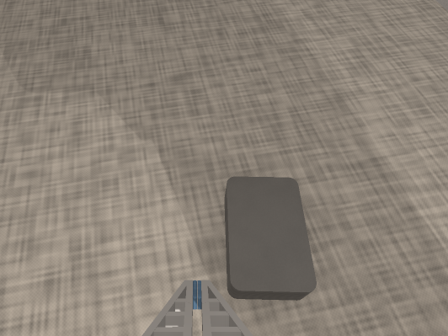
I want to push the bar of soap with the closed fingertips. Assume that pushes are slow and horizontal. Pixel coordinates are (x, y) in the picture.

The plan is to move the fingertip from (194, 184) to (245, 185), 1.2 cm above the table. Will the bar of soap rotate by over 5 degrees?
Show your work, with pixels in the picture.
In the picture, it goes mostly right.
The center of mass is at (264, 234).
The push's line passes above the center of mass.
Pushing right, above the center of mass, turns it clockwise.
Answer: Yes
